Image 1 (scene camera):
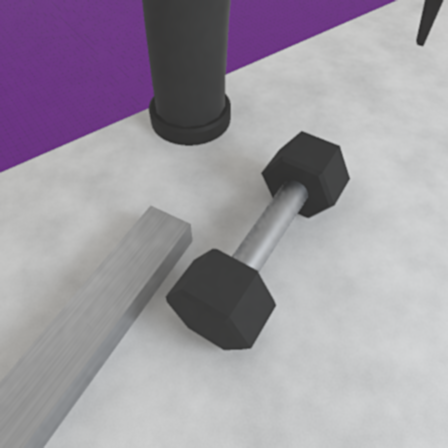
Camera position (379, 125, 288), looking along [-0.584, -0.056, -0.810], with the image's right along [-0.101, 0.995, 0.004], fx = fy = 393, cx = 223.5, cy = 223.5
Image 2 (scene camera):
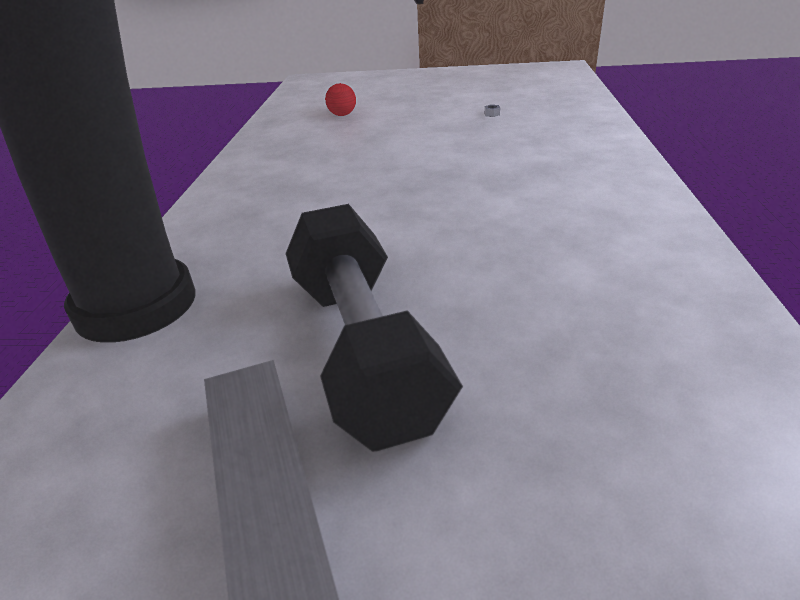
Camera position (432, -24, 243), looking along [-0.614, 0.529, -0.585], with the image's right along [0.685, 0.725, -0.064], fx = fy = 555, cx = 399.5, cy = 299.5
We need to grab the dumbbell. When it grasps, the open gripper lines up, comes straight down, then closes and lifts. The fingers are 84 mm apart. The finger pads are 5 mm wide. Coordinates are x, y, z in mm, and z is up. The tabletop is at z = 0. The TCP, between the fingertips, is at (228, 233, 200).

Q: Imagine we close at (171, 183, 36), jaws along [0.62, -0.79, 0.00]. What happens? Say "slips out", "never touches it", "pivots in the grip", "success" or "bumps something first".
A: bumps something first
